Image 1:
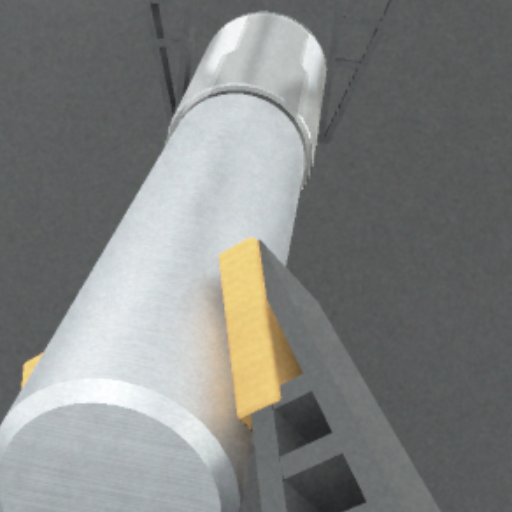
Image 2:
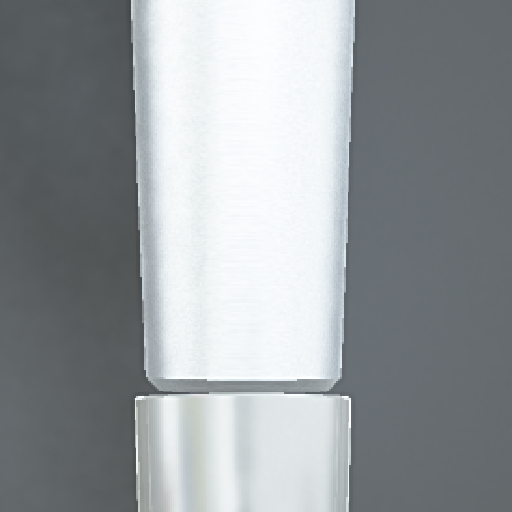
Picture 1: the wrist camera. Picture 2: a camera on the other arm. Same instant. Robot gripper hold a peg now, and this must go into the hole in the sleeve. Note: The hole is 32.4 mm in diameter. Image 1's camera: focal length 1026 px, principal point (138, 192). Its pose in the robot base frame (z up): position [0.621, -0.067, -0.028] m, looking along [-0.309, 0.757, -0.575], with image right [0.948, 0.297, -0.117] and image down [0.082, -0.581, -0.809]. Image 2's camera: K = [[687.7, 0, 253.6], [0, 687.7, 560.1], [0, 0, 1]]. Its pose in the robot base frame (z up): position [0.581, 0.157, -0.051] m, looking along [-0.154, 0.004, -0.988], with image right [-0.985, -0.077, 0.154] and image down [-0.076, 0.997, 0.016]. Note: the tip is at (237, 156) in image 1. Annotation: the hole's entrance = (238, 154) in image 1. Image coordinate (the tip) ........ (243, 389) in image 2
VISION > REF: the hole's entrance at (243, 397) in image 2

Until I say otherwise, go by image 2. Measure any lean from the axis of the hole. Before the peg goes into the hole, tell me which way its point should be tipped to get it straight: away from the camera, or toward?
Toward
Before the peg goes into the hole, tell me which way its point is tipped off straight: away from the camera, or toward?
Away
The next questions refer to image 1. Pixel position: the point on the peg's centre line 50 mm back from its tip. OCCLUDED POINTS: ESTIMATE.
(205, 239)
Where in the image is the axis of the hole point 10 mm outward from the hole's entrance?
(232, 171)
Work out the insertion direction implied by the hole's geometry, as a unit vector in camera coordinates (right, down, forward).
[0.21, -0.43, 0.88]
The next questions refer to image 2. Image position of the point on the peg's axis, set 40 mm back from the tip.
(243, 112)
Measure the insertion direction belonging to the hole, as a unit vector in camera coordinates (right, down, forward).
[0.00, 0.98, 0.20]
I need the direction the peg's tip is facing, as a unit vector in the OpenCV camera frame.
[0.00, 0.96, 0.28]
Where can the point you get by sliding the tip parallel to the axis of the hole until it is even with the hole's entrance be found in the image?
(243, 397)
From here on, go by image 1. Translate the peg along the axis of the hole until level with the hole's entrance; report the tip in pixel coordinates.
(238, 154)
